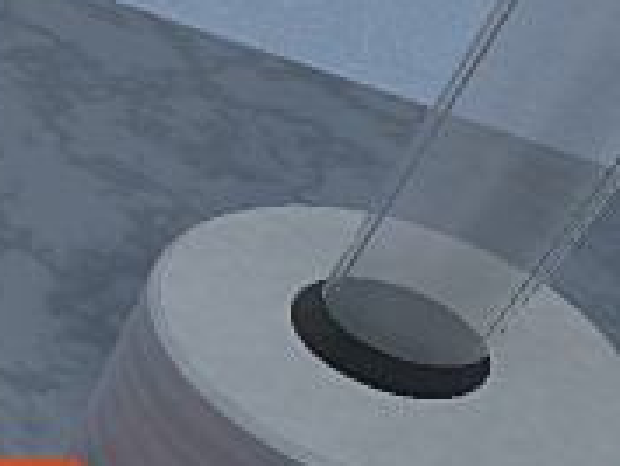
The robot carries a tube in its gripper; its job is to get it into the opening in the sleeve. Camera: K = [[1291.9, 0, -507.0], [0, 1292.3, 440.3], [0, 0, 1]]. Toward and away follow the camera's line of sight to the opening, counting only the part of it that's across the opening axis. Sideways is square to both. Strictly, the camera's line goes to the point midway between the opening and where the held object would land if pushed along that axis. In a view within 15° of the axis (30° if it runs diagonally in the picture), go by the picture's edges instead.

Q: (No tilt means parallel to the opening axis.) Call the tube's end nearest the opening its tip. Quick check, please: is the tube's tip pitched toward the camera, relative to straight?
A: Yes
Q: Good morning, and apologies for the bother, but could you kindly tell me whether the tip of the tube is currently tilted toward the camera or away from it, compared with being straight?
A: Toward
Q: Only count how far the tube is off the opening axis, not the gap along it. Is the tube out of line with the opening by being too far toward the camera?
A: No
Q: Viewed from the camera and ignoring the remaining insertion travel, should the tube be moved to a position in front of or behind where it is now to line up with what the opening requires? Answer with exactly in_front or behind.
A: in_front
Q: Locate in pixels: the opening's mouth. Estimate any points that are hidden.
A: (388, 335)
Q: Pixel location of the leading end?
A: (407, 314)
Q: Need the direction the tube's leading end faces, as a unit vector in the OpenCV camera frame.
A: [-0.02, 0.70, 0.71]
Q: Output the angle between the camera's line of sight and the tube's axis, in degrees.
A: 59
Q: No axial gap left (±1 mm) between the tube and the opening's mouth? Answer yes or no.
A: yes
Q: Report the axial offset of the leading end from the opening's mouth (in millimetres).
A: 0
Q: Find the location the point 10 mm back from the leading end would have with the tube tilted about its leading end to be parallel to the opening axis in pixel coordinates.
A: (534, 127)
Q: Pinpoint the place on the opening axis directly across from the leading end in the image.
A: (391, 331)
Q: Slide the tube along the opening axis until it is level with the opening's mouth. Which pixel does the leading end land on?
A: (404, 318)
